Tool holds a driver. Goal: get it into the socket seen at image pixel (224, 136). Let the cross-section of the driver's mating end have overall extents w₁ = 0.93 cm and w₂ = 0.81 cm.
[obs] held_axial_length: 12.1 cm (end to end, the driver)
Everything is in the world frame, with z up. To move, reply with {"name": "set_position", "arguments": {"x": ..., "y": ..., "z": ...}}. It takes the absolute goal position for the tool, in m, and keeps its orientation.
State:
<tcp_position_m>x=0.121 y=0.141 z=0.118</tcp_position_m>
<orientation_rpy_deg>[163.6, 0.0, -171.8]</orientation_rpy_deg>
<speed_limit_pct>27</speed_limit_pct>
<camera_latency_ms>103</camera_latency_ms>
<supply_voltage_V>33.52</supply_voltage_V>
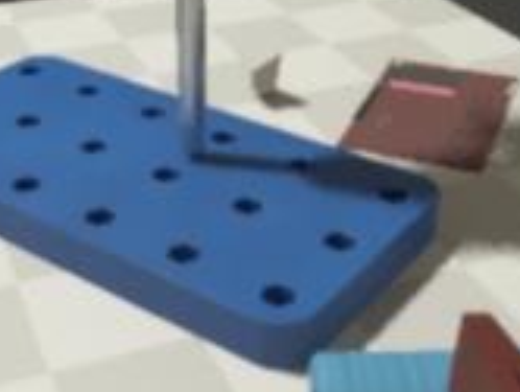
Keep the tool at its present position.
{"name": "set_position", "arguments": {"x": 0.121, "y": 0.141, "z": 0.118}}
